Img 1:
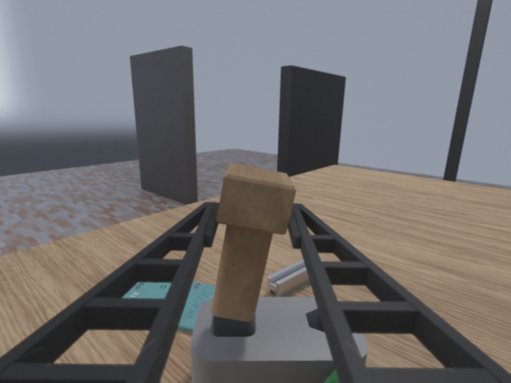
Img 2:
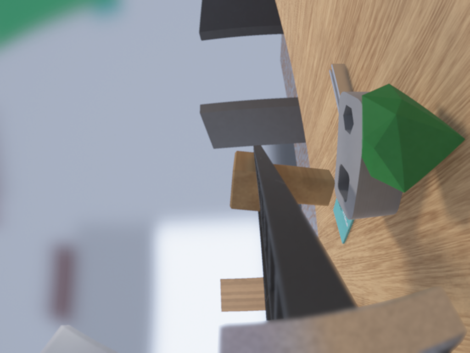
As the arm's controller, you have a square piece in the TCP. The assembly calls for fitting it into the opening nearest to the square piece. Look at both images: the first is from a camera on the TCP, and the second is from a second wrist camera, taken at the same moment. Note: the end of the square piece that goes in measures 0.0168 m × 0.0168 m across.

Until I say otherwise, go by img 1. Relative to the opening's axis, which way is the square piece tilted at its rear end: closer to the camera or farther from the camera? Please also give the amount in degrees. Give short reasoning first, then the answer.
If it were straight, the square piece would be seen about 53° from end-on
It's seen about 54° from end-on
Its rear end leans 54 - 53 = 1° farther from the camera, so its leading end points closer to the camera
So: farther, 1°
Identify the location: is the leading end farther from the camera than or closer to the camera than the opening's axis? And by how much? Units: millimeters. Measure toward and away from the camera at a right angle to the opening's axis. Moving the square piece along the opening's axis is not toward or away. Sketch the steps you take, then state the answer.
Img 1: leading end at (233, 305), opening at (233, 320)
Img 2: leading end at (328, 187), opening at (343, 182)
Let g be the gap along the axis, d the offset away from img 1's camera, and s the offset to the right in img 1
s ≈ -0.1 mm
In img 1 it looks 5.5 mm out along the axis: 0.78 g + 0.63 d = 5.5
In img 2 it looks 8.9 mm out along the axis: 0.95 g + 0.28 d - 0.15 s = 8.9
Solving: g = 10.7 mm, d = -4.5 mm
So: closer, 4.5 mm
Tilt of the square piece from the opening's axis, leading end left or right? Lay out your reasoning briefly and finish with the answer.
Leading end at (233, 305)
50 mm back along its center line: (257, 186)
If it were straight, that would be at (233, 184)
The difference has a component of 24.3 px right
At about 2.79 px/mm, that's 24.3 / 2.79 = 8.7 mm
Its rear end leans asin(8.7 / 50) = 10° that way, so its leading end points left
So: left
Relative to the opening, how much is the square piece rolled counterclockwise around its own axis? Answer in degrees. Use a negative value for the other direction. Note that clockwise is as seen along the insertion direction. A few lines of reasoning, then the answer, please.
Across its leading end, its midline runs from (212, 301) to (254, 308)
Matched to the opening, that would run from (212, 302) to (254, 308)
So it's rolled about 1° clockwise
So: -1
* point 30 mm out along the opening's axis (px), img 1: (233, 256)
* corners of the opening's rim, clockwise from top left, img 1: (214, 306), (255, 306), (256, 336), (209, 336)
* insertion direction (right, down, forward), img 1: [-0.02, 0.96, 0.27]
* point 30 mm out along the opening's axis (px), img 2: (294, 186)
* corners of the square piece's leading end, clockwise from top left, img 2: (327, 167), (335, 182), (327, 208), (321, 192)
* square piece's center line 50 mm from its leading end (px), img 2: (241, 179)
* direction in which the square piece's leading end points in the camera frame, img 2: [1.00, 0.09, -0.01]
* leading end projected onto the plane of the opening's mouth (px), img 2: (345, 186)
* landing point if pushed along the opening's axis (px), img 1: (233, 327)
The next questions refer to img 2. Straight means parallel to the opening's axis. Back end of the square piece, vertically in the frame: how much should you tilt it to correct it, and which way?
9°, down
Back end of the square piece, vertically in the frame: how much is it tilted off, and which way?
9°, up
